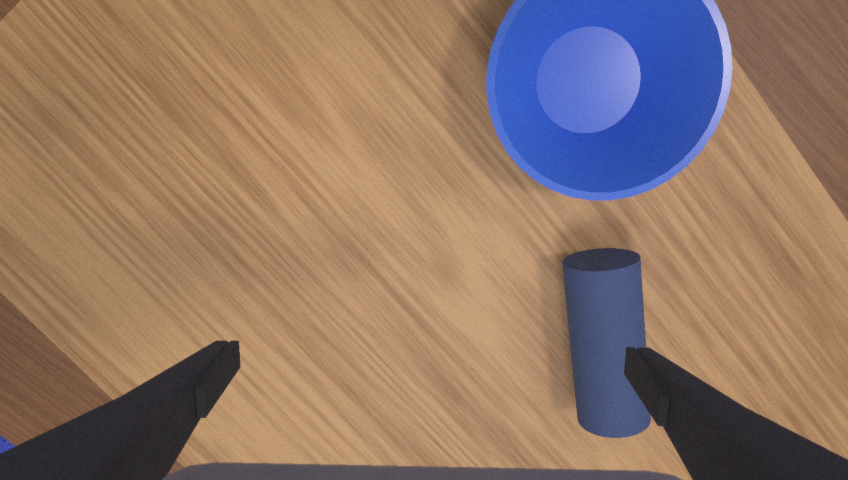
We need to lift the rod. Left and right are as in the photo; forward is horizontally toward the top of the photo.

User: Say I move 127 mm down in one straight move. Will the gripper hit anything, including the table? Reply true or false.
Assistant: false

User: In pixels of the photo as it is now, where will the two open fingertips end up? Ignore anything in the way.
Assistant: (327, 232) and (539, 235)

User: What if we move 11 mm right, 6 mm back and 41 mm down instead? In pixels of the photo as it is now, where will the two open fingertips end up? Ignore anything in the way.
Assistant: (317, 315) and (619, 320)

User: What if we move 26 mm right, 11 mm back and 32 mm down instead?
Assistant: (360, 341) and (676, 346)
